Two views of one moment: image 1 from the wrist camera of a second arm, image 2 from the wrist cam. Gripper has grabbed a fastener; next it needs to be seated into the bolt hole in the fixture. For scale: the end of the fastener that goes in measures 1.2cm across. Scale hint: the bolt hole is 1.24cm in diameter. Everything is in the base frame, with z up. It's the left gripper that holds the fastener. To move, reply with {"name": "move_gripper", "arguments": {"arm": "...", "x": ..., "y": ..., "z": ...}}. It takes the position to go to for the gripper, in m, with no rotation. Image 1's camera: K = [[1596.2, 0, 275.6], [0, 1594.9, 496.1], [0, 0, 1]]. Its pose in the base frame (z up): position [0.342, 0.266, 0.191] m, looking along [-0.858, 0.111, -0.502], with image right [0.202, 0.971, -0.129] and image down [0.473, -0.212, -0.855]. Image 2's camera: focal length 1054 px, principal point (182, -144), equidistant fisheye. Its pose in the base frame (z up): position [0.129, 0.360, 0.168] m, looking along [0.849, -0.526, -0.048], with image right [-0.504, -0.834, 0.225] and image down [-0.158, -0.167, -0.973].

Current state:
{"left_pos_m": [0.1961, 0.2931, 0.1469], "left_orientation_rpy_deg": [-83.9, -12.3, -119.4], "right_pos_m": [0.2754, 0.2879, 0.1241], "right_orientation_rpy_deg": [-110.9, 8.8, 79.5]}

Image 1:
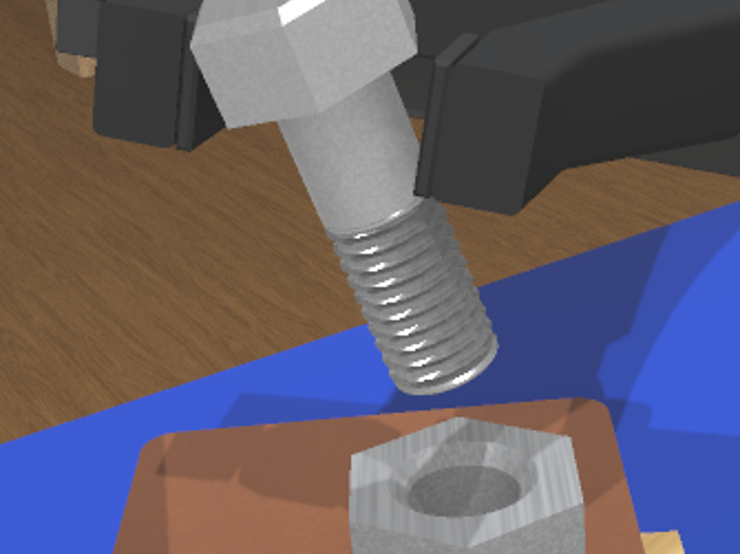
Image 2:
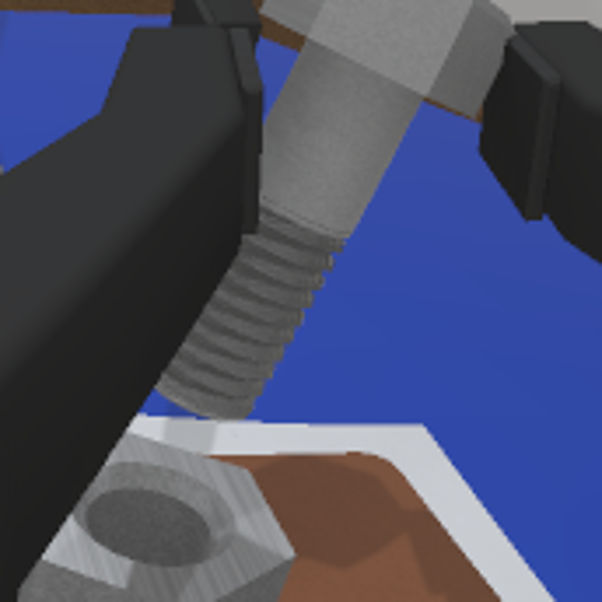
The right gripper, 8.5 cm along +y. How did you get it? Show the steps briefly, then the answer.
Now at [0.2754, 0.2879, 0.1241]
Move by [0.0000, 0.0850, 0.0000]
x: 0.2754 + 0.0000 = 0.2754
y: 0.2879 + 0.0850 = 0.3729
z: 0.1241 + 0.0000 = 0.1241
Final answer: {"name": "move_gripper", "arguments": {"arm": "right", "x": 0.2754, "y": 0.3729, "z": 0.1241}}

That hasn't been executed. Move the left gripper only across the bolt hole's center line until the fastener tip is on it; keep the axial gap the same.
{"name": "move_gripper", "arguments": {"arm": "left", "x": 0.1953, "y": 0.2940, "z": 0.1469}}
